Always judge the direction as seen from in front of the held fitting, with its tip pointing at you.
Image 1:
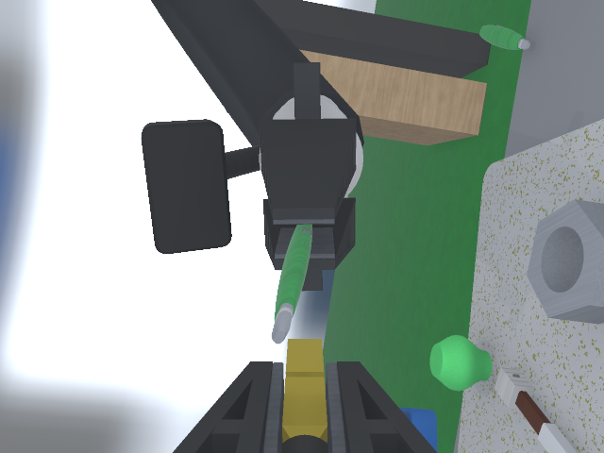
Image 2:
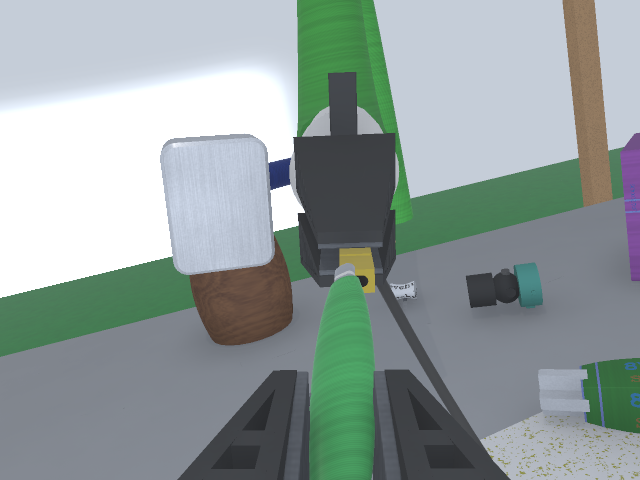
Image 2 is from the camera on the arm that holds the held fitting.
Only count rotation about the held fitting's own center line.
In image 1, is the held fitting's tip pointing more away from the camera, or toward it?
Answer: toward

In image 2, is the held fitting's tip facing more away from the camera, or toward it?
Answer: away

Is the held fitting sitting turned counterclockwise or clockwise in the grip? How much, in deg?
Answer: clockwise, 26°

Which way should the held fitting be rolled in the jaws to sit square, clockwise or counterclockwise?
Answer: counterclockwise
